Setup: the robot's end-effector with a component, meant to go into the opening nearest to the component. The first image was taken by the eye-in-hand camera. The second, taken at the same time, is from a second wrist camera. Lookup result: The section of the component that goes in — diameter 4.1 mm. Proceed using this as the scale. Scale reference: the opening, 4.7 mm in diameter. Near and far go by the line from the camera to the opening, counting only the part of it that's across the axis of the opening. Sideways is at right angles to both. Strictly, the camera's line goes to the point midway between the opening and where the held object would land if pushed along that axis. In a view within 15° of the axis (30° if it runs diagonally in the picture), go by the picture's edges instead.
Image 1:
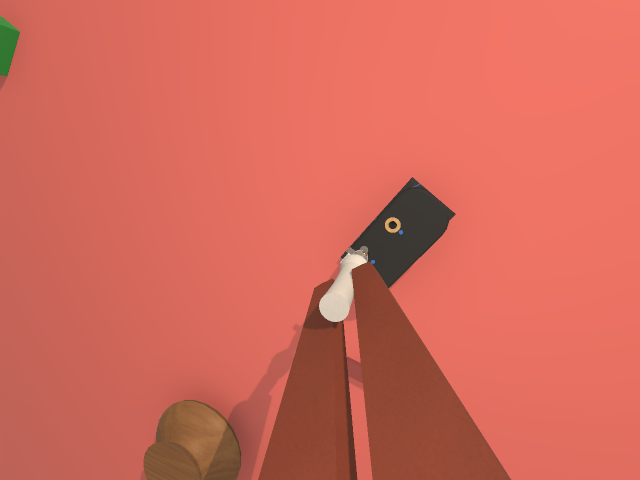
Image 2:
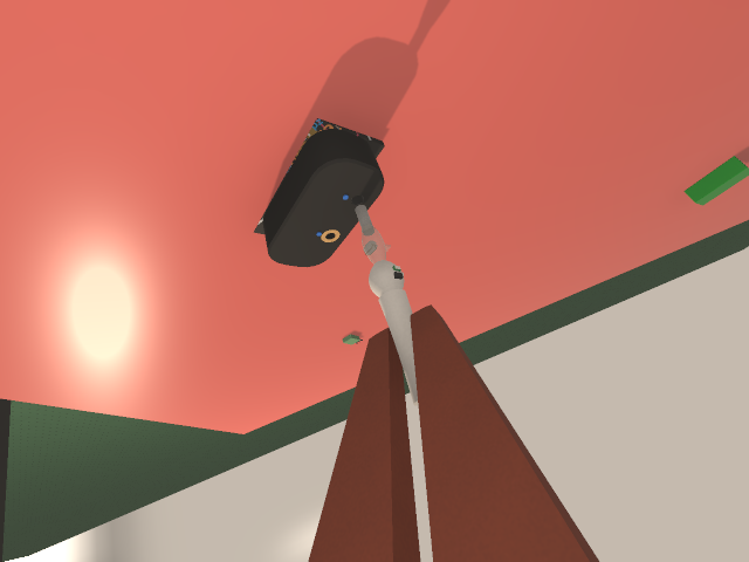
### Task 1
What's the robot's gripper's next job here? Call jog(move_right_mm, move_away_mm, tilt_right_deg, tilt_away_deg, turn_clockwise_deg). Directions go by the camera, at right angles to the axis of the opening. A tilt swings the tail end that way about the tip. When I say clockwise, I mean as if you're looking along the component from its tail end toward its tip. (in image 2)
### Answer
jog(0.0, -2.9, 0, 0, 0)
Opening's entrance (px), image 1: (365, 254)
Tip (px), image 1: (364, 249)
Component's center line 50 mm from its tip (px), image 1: (347, 282)
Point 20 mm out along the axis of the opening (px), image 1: (359, 265)
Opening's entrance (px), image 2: (357, 200)
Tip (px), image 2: (360, 208)
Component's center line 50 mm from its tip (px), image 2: (403, 327)
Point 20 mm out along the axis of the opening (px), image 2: (372, 242)
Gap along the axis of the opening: 0.16 cm
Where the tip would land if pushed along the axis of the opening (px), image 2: (359, 205)
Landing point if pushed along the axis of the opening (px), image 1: (364, 249)
